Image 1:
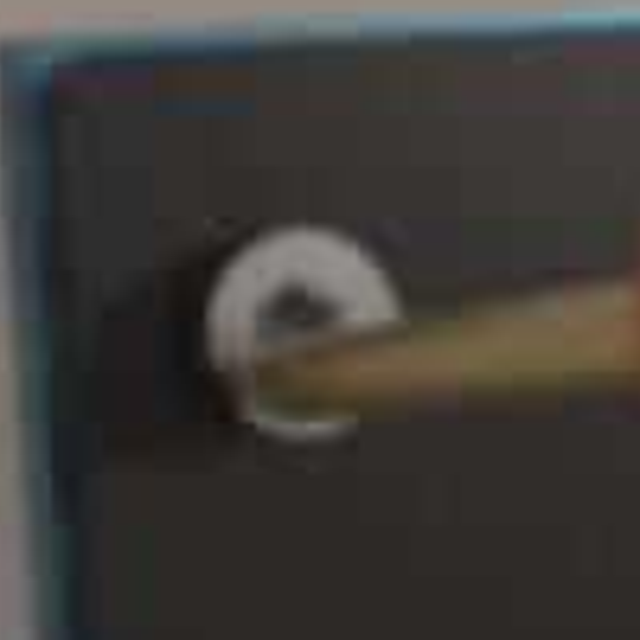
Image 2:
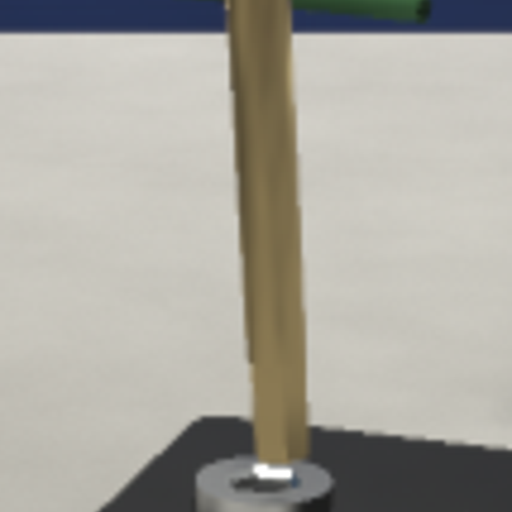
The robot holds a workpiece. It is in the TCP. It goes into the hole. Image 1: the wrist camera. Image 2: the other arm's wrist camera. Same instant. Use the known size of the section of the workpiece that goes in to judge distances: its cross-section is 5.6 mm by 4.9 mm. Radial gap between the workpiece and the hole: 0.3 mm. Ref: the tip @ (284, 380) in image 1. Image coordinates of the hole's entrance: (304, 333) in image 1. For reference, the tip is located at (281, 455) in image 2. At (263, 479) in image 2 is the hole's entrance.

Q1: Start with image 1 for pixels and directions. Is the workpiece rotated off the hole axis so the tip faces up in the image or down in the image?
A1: down

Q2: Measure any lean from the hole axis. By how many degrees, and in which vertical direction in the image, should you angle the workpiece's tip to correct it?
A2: 3° up

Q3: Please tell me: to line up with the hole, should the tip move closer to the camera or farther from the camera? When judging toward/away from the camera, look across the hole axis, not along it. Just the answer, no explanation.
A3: farther
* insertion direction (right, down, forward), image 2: [0.03, 0.92, 0.40]
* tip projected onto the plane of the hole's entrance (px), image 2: (280, 495)
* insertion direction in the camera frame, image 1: [-0.32, 0.02, 0.95]
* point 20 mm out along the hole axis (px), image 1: (436, 335)
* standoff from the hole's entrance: 4.0 mm
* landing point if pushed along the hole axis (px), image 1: (259, 379)

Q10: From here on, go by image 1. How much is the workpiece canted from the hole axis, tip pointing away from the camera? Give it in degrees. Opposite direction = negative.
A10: +4

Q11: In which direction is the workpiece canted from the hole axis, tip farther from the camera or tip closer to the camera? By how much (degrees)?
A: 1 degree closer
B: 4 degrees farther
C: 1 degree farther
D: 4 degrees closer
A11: B
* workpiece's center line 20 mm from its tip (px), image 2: (271, 254)

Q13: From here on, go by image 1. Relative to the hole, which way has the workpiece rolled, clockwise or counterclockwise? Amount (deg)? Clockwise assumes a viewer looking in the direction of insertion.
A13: 4 degrees clockwise
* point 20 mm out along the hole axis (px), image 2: (269, 281)

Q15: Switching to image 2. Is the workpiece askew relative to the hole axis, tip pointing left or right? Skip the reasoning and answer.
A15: right

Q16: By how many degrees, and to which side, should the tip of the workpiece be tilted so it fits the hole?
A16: 4° to the left
